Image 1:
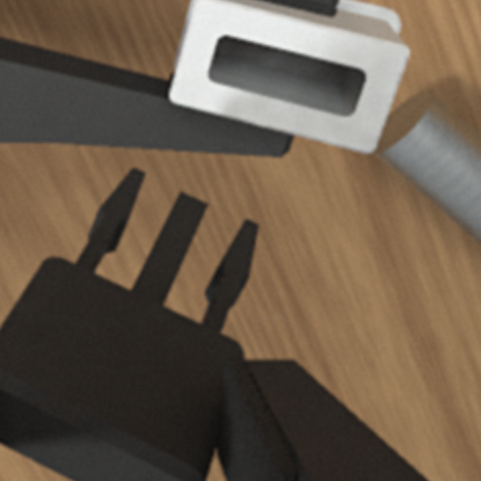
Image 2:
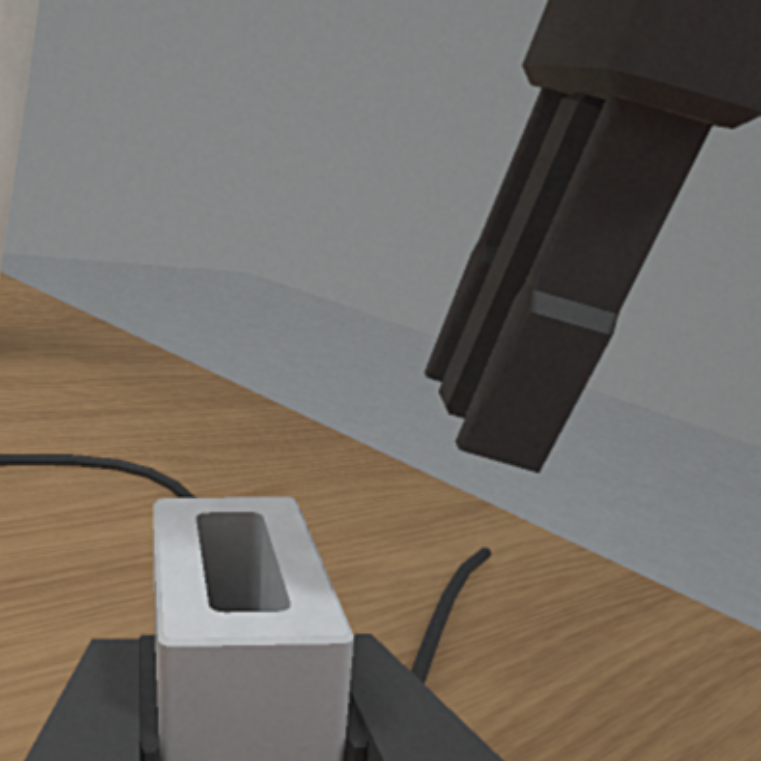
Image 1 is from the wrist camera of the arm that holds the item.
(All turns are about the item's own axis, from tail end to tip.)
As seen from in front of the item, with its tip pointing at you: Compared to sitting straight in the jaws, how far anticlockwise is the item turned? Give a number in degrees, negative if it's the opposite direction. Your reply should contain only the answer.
15
